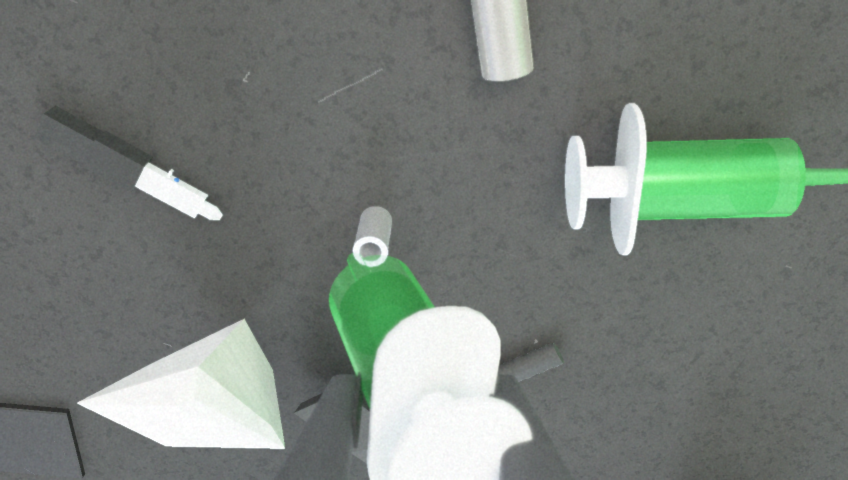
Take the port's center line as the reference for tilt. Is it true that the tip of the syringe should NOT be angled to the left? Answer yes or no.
yes
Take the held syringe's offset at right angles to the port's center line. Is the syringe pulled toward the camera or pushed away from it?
pulled
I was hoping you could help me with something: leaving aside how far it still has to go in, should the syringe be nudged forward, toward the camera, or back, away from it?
back
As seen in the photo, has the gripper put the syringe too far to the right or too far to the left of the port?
It has put it too far to the left.
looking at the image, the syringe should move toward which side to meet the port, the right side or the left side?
the right side
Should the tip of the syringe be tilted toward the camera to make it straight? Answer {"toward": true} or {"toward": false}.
{"toward": true}
